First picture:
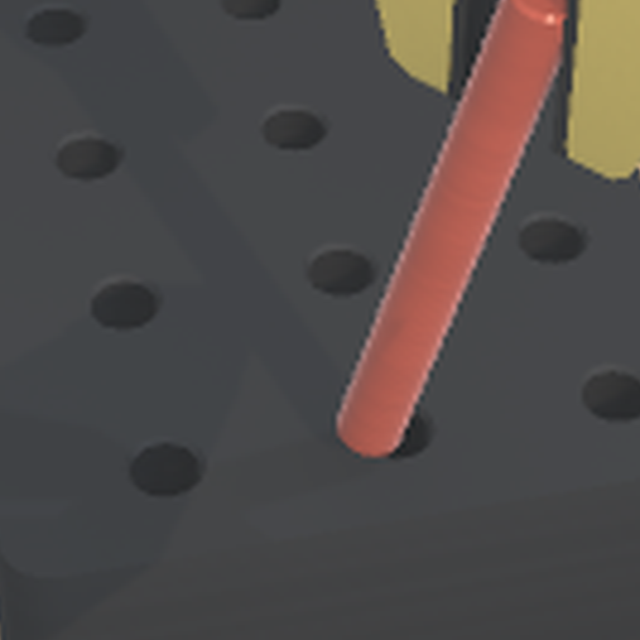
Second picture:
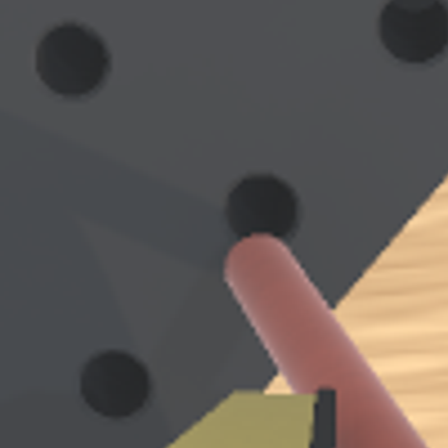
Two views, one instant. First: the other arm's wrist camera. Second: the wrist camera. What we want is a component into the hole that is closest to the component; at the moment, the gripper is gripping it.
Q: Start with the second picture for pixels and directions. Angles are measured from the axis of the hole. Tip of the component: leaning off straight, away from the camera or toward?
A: Away
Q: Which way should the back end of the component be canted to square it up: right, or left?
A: It should be canted left.
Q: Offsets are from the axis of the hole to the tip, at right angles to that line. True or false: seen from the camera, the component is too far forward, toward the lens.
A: False
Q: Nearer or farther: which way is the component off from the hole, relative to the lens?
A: Farther
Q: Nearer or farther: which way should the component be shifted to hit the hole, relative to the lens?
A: Nearer
